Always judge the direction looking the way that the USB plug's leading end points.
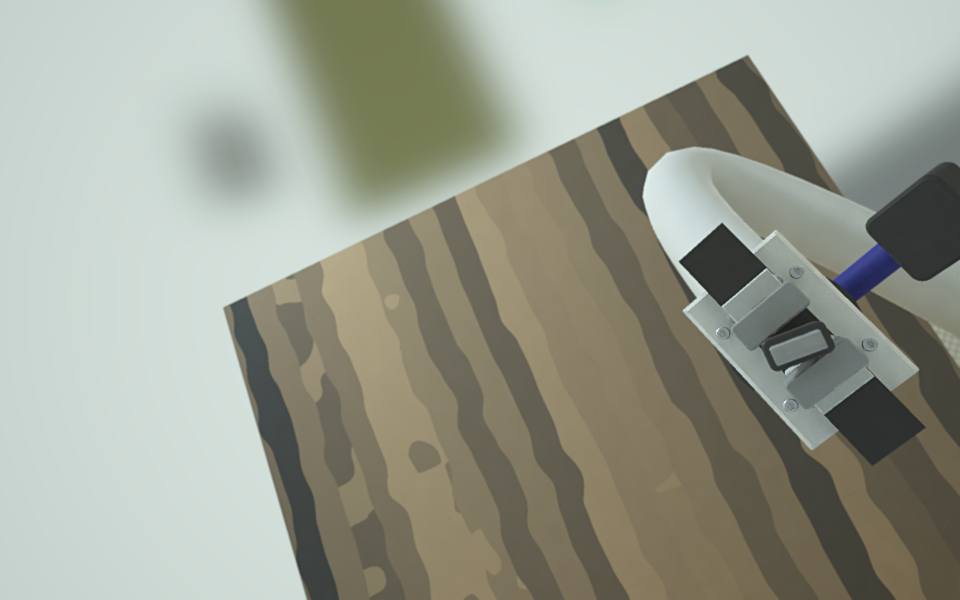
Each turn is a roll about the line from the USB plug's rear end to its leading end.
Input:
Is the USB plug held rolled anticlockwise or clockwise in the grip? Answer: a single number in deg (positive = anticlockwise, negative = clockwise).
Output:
19
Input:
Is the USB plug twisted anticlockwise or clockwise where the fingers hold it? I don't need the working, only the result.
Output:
anticlockwise
